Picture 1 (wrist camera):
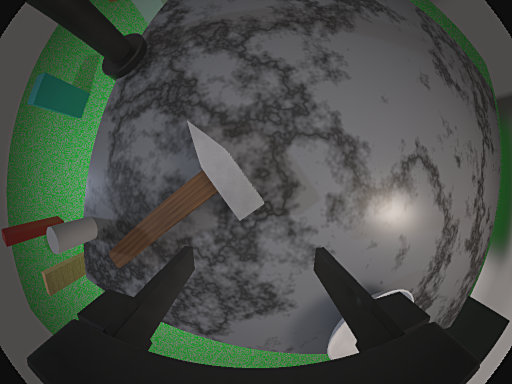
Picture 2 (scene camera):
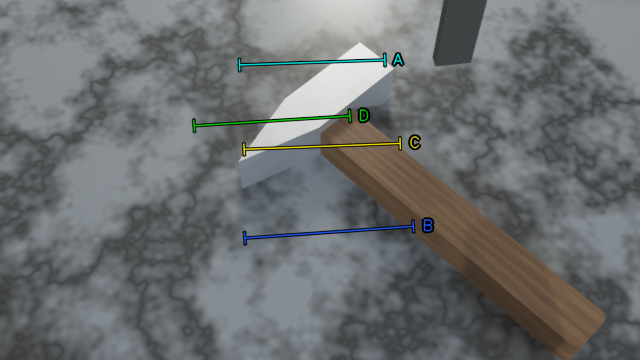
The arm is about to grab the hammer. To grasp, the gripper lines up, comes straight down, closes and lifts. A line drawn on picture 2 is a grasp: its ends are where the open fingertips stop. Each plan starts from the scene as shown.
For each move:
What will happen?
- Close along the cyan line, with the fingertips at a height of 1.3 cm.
It slips out as the fingers close.
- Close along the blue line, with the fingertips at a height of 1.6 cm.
A finger hits the hammer on the way in.
